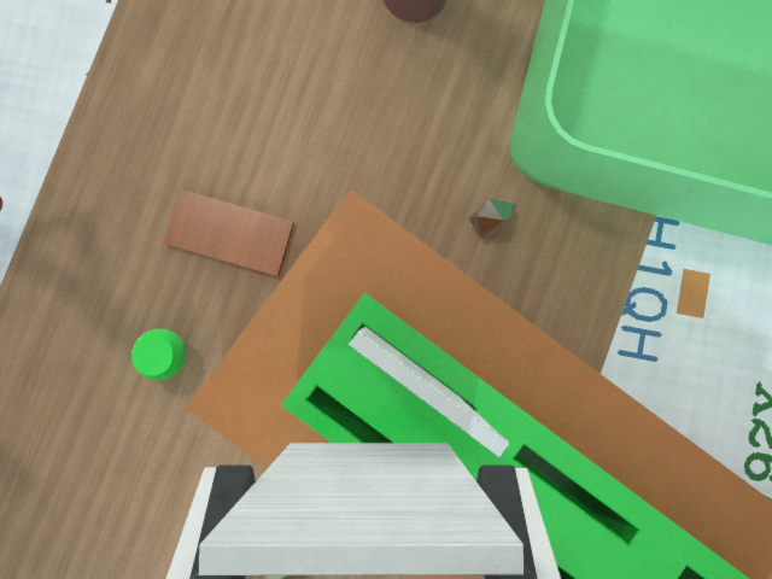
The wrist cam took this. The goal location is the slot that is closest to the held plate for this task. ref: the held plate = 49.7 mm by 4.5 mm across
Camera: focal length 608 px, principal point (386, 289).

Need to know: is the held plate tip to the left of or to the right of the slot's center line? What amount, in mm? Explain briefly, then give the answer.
Tip at (369, 450), slot at (368, 435)
Gap along the axis ≈ 26.9 mm
Pushed straight in, it lands at (369, 434)
Its miss has a component of 1.0 px to the right
Scale that way ≈ 2.78 px/mm
Offset = 1.0 / 2.78 = 0.4 mm
So: Right, 0.4 mm

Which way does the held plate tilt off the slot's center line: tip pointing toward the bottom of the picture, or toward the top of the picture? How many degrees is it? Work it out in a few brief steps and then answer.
Tip at (369, 450)
50 mm back along its center line: (366, 486)
If it were straight, that would be at (366, 496)
The difference has a component of 10.0 px toward the top of the picture
At about 4.34 px/mm, that's 10.0 / 4.34 = 2.3 mm
Its rear end leans asin(2.3 / 50) = 3° that way, so its tip points toward the bottom of the picture
So: Down, 3°

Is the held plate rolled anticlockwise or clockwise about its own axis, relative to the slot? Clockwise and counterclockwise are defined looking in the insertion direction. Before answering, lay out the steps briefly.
Across its tip, its midline runs from (290, 450) to (447, 450)
Matched to the slot, that would run from (306, 403) to (432, 498)
So it's rolled about 36° anticlockwise
So: Anticlockwise

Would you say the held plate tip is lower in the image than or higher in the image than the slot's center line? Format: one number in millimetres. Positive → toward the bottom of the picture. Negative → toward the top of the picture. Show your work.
Tip at (369, 450), slot at (368, 435)
Gap along the axis ≈ 26.9 mm
Pushed straight in, it lands at (369, 434)
Its miss has a component of 1.5 px toward the top of the picture
Scale that way ≈ 2.81 px/mm
Offset = 1.5 / 2.81 = 0.5 mm
So: -0.5

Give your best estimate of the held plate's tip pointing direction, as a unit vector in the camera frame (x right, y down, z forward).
[-0.02, 0.09, 1.00]

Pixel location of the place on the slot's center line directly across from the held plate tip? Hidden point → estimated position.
(367, 452)
